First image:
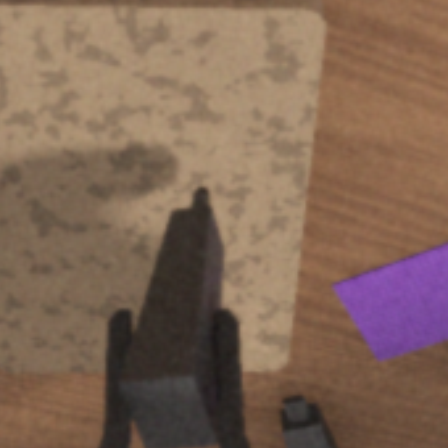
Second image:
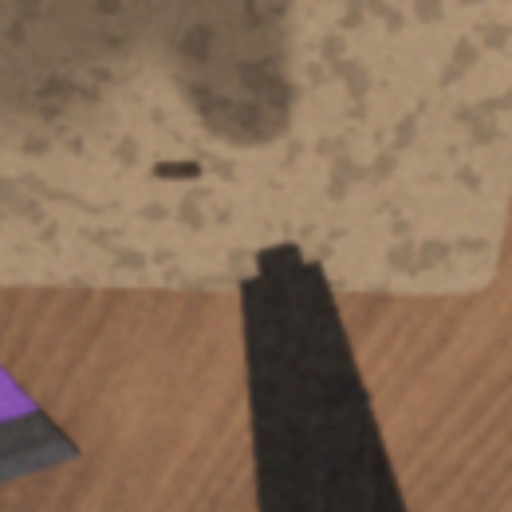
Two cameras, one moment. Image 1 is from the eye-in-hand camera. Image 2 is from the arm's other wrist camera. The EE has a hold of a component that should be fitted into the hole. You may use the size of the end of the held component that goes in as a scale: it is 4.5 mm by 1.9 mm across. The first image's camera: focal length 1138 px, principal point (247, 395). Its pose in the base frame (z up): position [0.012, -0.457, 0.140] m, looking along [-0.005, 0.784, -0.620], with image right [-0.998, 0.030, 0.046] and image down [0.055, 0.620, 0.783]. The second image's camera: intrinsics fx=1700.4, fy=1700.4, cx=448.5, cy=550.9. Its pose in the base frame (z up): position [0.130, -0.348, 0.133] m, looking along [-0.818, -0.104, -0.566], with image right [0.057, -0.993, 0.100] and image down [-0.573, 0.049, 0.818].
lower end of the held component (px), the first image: (201, 203)
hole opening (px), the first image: (201, 199)
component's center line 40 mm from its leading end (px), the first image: (169, 412)
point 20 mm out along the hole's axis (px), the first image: (204, 295)
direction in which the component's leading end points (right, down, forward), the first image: [0.07, -0.72, 0.69]
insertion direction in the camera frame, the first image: [-0.05, -0.78, 0.62]
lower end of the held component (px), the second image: (277, 252)
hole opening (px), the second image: (177, 171)
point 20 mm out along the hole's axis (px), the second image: (180, 327)
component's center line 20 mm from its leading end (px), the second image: (309, 400)
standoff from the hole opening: 10.8 mm
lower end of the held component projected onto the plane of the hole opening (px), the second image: (272, 171)
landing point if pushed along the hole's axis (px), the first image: (200, 152)
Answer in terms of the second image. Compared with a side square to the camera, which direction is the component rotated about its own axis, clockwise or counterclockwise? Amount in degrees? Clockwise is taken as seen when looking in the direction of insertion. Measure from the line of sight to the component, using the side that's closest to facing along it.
counterclockwise, 3°
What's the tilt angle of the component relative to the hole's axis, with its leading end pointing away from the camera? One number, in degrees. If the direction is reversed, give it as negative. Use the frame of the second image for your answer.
6
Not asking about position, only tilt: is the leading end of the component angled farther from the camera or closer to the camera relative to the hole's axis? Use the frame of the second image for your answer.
farther
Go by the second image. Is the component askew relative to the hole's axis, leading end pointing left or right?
left
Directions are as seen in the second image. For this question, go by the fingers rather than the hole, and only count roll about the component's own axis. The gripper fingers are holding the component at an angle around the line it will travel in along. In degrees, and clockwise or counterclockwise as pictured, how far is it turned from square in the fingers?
15 degrees, counterclockwise
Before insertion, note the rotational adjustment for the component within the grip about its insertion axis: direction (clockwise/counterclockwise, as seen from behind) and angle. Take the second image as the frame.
Clockwise, 15°
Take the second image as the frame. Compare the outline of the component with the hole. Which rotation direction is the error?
Counterclockwise
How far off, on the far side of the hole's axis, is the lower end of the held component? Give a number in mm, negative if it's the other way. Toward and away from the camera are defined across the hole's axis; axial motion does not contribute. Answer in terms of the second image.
0.1
